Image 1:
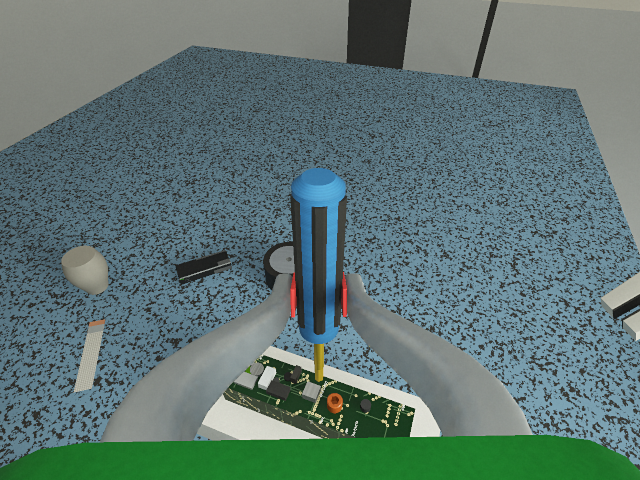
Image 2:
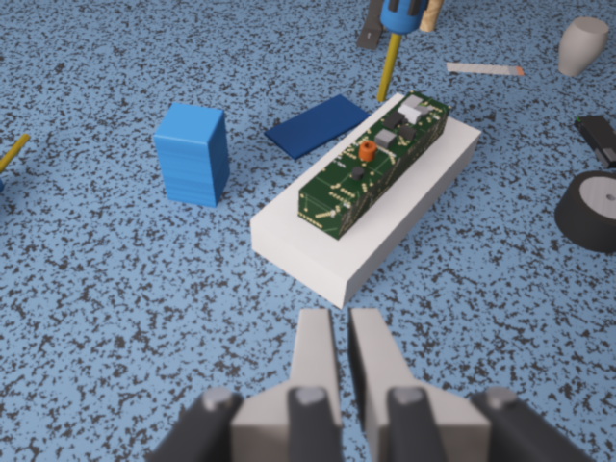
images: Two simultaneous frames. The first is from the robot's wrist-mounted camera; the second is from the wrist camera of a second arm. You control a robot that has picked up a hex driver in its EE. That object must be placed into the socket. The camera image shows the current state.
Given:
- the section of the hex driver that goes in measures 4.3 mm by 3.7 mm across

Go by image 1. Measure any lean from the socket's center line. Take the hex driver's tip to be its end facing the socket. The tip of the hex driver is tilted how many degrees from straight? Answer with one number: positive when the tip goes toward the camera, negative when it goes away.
+3°

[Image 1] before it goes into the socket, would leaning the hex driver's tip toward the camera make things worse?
yes

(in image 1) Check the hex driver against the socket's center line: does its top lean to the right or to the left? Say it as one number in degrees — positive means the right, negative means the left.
1

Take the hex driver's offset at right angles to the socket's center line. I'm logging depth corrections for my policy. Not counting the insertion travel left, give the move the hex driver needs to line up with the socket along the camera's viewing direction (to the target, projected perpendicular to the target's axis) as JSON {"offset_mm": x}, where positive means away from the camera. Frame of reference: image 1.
{"offset_mm": -1}

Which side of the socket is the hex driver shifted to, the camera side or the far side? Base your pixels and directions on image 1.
The far side, 1 mm.

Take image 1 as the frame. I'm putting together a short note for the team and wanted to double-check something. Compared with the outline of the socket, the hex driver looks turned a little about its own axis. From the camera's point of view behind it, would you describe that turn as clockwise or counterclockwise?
Counterclockwise

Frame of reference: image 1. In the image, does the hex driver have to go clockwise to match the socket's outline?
Yes.
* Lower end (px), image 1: (319, 377)
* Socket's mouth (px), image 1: (334, 400)
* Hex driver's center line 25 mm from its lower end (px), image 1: (319, 345)
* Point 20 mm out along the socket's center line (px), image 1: (335, 380)
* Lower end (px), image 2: (380, 99)
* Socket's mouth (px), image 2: (368, 145)
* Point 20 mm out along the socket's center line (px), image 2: (374, 110)
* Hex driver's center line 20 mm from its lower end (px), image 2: (390, 60)
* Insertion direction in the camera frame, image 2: [-0.03, 0.64, 0.77]
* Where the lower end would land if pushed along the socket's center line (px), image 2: (374, 136)
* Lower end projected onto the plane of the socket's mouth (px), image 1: (319, 398)
